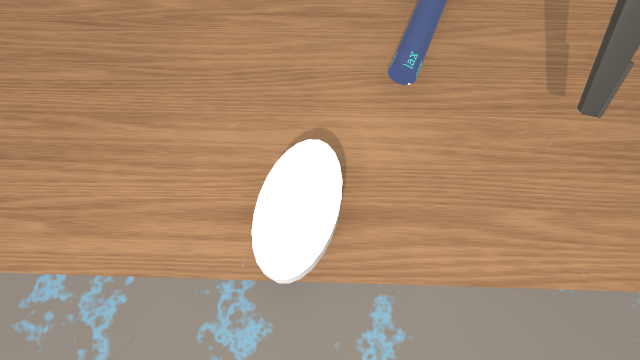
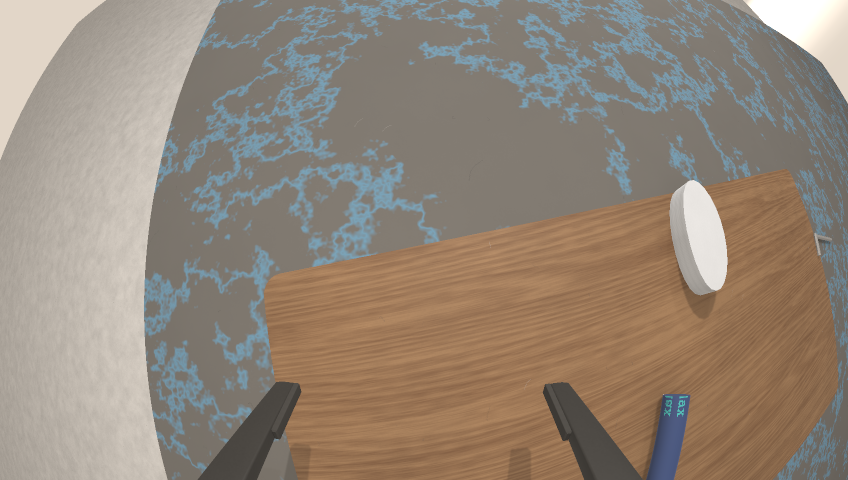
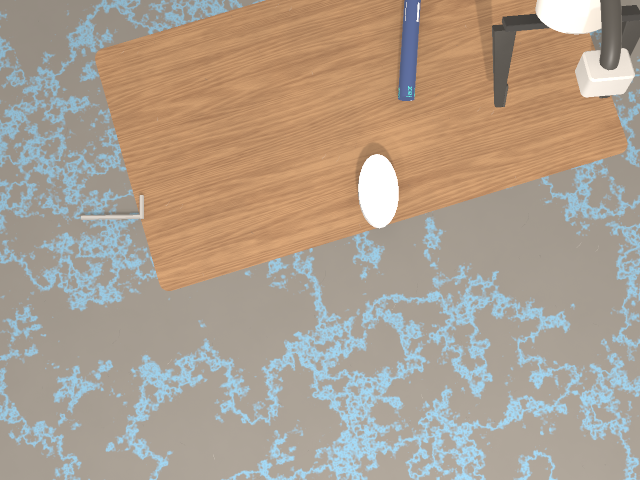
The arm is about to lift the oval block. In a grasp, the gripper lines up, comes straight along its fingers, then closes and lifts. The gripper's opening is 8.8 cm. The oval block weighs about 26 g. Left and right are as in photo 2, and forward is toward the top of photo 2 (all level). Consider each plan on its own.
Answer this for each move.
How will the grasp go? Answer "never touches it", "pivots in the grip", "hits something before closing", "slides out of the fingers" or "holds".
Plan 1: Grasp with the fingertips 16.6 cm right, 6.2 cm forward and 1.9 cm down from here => holds
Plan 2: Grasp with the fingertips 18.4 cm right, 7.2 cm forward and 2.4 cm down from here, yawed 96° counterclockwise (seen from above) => slides out of the fingers
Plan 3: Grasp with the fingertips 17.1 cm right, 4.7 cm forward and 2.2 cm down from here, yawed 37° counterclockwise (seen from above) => slides out of the fingers
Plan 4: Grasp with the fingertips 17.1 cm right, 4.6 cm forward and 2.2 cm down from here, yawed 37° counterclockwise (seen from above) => slides out of the fingers
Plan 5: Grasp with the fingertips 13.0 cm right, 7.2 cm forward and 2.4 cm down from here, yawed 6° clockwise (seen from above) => hits something before closing
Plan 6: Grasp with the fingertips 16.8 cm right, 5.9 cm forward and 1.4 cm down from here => never touches it
